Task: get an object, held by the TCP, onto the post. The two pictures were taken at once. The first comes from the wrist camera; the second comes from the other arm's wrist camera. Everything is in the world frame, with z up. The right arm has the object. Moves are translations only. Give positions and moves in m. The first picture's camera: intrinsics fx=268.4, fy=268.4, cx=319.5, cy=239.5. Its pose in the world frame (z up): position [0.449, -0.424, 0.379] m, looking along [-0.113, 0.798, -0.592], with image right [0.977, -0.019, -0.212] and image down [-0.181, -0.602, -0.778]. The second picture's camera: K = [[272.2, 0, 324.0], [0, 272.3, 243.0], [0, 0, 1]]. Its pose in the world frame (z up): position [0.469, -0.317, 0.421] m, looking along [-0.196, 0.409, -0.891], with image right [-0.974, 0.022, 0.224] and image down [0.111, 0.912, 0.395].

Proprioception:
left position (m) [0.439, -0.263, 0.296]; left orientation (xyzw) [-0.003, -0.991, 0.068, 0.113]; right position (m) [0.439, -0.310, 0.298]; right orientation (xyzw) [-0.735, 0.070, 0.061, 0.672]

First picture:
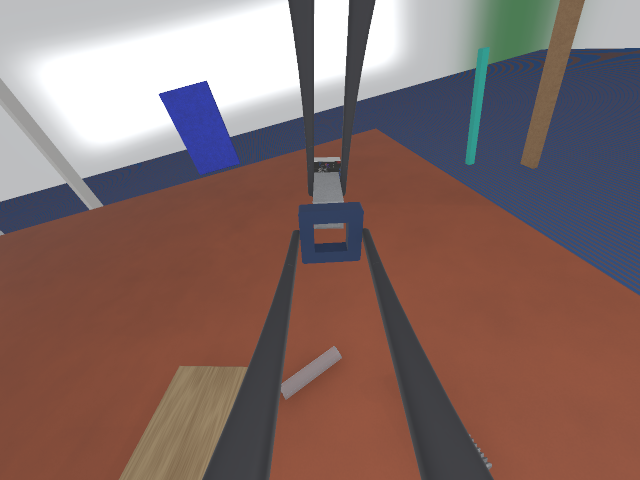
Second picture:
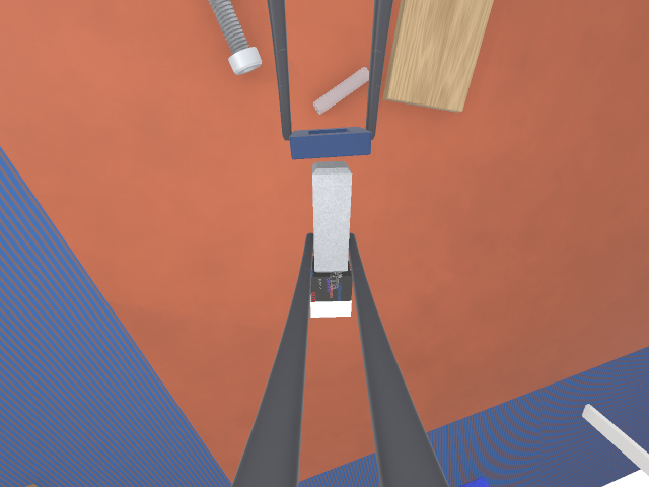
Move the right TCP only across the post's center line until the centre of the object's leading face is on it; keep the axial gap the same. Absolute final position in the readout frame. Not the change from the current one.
[0.439, -0.310, 0.303]
